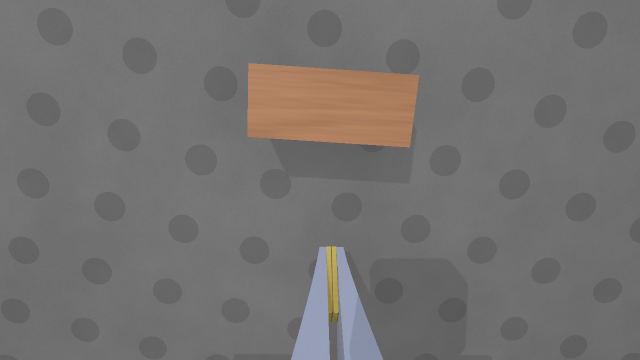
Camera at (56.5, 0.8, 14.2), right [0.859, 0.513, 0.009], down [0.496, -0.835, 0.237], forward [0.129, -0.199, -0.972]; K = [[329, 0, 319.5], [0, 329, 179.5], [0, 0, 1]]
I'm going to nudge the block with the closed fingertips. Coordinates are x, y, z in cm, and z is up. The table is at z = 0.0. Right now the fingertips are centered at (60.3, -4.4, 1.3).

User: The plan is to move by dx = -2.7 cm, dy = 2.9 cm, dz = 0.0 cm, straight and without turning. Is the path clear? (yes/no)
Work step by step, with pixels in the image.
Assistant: Path of the gripper's tip: (330, 251) to (310, 161)
Height above the table: 1.3 cm to 1.3 cm
Nothing is in the way.
Answer: yes
